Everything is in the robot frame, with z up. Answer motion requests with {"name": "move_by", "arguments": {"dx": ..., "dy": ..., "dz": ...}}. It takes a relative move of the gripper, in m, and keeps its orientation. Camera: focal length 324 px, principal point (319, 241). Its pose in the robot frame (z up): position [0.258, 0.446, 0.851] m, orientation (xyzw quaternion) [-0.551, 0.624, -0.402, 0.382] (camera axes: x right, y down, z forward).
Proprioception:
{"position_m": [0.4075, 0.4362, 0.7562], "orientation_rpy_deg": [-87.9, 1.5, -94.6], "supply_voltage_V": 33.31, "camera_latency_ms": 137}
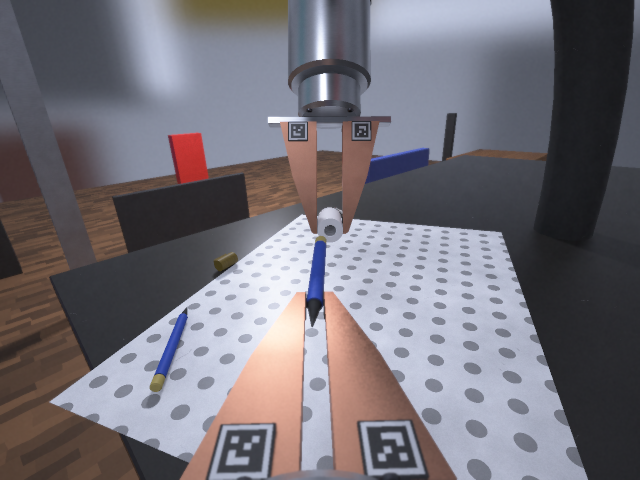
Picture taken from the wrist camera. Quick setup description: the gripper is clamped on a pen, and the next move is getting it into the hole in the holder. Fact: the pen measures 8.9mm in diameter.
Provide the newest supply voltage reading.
33.31 V
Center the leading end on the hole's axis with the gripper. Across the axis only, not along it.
{"name": "move_by", "arguments": {"dx": -0.0008, "dy": -0.0076, "dz": -0.0001}}
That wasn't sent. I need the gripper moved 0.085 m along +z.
{"name": "move_by", "arguments": {"dx": 0.0000, "dy": 0.0000, "dz": 0.0850}}
